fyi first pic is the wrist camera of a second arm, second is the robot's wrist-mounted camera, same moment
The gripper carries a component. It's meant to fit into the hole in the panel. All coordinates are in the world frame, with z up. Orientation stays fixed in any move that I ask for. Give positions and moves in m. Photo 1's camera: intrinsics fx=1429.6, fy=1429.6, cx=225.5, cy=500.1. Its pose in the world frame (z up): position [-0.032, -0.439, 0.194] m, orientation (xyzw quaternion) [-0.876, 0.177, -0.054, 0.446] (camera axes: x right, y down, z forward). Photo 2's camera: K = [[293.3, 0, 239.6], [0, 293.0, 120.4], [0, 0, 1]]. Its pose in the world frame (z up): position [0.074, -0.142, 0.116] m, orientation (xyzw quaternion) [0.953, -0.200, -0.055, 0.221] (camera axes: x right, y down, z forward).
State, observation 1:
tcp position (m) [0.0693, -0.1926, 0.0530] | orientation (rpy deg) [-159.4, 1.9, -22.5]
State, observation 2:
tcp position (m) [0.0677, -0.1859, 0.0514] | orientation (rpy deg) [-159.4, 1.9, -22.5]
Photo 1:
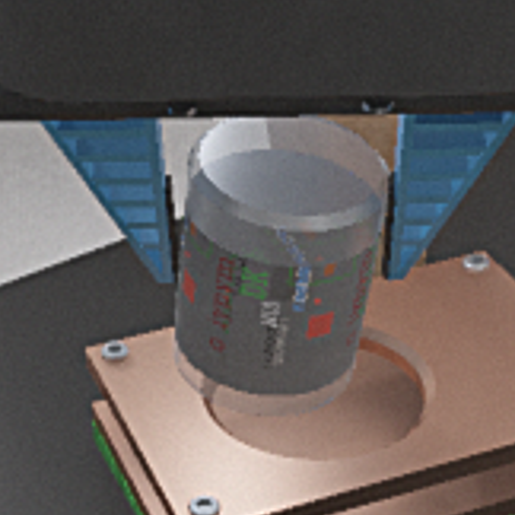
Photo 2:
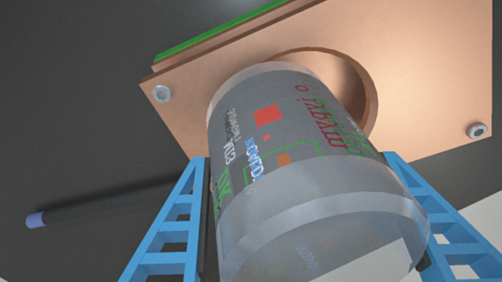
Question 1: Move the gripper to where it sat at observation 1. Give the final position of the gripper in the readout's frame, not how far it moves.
[0.0693, -0.1926, 0.0530]
